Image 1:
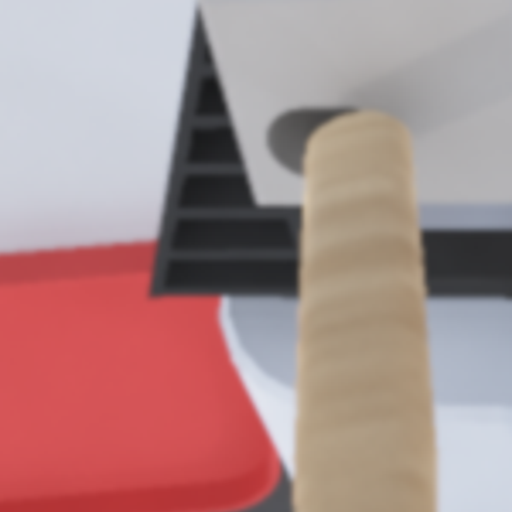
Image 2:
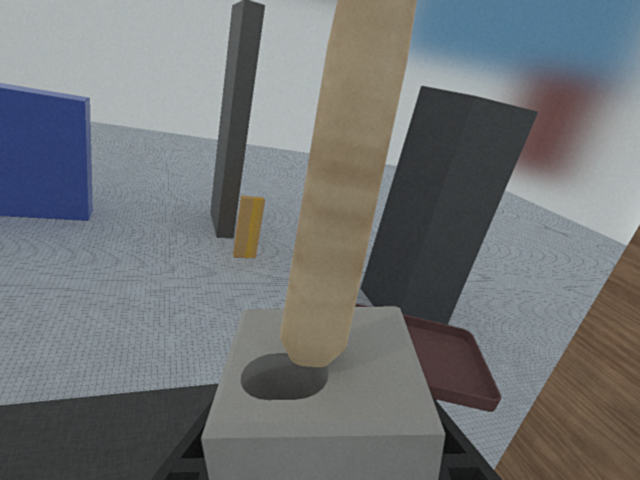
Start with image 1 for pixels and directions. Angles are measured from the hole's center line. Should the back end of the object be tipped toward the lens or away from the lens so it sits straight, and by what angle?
Away from the lens, 12°
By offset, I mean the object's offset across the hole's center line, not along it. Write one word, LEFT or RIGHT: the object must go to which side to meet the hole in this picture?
LEFT
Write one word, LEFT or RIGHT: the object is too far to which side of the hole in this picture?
RIGHT
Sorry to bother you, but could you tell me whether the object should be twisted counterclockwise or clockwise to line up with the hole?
Clockwise
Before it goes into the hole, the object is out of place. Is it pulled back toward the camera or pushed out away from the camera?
Pulled back
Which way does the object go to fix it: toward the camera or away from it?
Away from the camera, 4.3 mm.
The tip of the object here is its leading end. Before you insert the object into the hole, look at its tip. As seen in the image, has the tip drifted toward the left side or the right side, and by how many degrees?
The left side, 7 degrees
